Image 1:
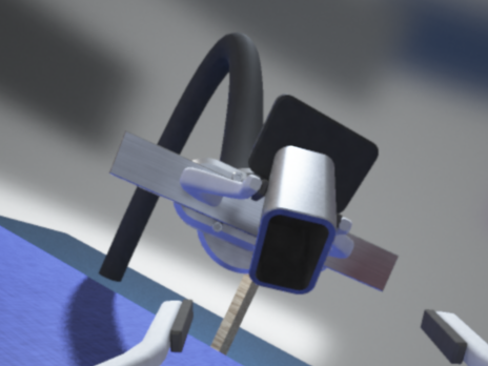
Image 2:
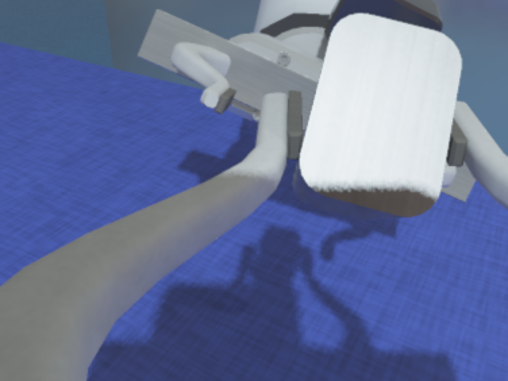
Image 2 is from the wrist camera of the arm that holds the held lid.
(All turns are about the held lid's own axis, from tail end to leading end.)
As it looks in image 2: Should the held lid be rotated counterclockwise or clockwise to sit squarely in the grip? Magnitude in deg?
12.5 degrees counterclockwise
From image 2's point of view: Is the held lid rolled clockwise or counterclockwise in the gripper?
clockwise
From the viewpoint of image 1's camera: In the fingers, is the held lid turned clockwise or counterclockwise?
counterclockwise
